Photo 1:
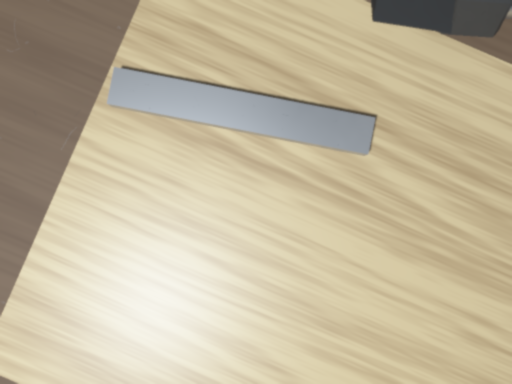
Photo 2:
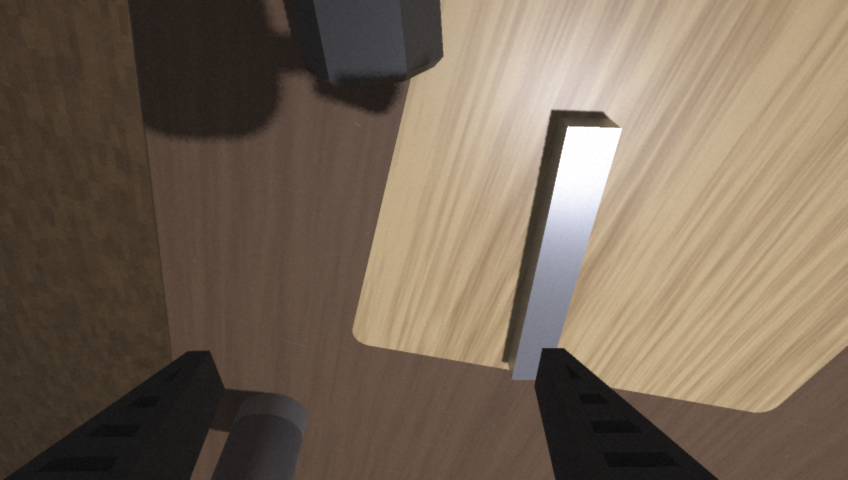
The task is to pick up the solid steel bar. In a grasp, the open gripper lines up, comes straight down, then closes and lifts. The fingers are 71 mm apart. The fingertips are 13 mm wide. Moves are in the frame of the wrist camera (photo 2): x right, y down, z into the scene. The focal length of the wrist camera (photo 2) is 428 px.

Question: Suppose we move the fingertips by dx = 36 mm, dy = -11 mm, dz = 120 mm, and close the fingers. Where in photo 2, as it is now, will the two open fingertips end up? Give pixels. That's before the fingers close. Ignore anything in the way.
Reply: (404, 274) and (545, 273)

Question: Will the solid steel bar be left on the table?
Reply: Yes

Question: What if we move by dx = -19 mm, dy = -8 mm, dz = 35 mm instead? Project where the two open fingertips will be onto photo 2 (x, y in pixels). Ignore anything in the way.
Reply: (212, 308) and (446, 307)

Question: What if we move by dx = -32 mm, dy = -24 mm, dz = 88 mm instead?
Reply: (242, 251) and (408, 250)

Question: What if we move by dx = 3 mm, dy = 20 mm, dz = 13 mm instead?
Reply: (253, 433) and (534, 431)

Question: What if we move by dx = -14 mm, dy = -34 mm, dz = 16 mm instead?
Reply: (195, 218) and (468, 216)
